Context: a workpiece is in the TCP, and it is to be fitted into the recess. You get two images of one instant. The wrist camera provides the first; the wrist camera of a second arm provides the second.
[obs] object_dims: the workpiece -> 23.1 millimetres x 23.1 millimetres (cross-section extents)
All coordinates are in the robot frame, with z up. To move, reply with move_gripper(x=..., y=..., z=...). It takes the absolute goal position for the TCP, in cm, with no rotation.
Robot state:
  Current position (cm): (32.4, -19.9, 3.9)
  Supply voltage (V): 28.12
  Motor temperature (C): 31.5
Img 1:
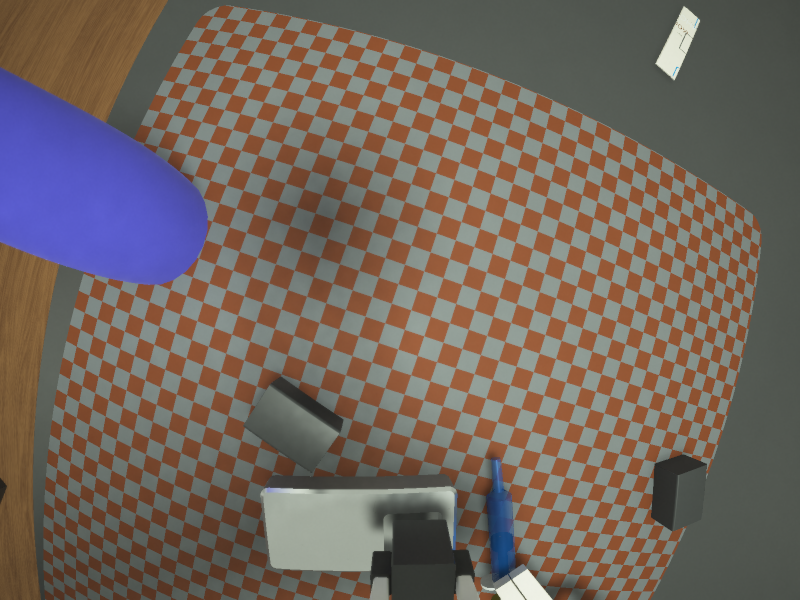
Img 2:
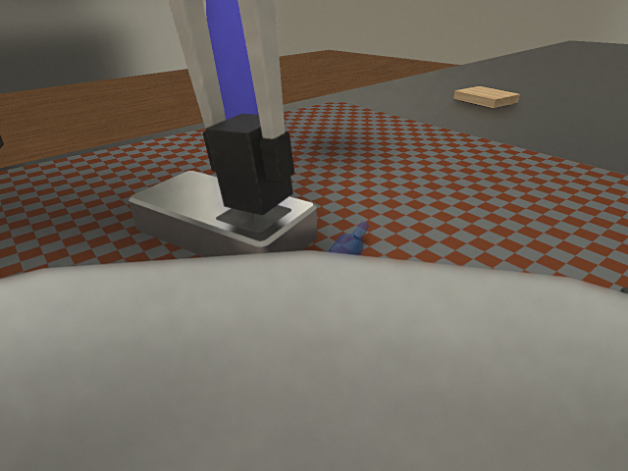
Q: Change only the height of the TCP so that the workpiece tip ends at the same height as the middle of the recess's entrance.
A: move_gripper(x=32.4, y=-19.9, z=3.2)
